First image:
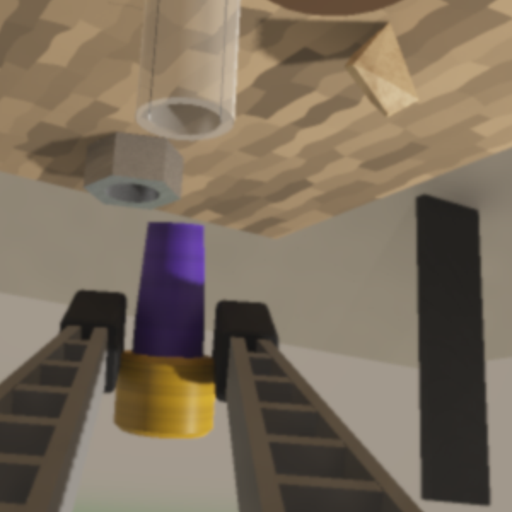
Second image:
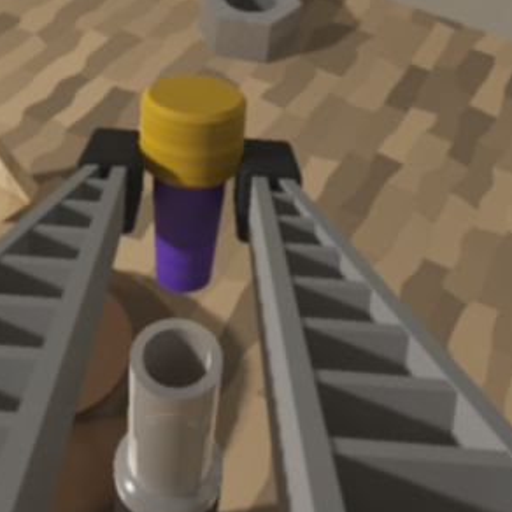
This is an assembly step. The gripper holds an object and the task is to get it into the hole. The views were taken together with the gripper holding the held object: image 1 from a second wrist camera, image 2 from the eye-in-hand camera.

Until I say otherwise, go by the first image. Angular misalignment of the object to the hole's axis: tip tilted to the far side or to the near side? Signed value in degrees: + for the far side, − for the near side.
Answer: -15
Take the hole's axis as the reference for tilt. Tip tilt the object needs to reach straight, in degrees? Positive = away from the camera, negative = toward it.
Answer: +15°
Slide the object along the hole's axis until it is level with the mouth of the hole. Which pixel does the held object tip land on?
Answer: (182, 131)
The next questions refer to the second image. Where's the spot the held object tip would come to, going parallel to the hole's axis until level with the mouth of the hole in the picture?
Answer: (179, 334)
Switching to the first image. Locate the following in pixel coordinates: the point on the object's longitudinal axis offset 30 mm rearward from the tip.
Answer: (164, 399)
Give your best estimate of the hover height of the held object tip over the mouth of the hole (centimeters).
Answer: 1.74 cm
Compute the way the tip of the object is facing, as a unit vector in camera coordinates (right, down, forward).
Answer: [0.06, -1.00, 0.04]
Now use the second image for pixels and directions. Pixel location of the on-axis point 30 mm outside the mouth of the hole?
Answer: (183, 249)
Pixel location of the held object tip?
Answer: (183, 275)
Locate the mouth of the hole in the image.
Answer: (176, 357)
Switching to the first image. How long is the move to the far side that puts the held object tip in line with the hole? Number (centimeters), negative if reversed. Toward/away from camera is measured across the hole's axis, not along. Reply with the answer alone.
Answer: -0.49
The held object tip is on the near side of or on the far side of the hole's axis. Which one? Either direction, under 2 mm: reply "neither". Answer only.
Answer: far side
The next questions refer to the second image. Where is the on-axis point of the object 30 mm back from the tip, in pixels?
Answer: (193, 123)
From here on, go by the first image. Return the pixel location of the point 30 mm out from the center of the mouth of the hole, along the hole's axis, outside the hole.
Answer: (173, 288)
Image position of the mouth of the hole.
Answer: (184, 120)
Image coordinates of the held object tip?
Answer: (175, 224)
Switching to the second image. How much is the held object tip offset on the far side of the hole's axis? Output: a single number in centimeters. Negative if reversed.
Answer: 0.49
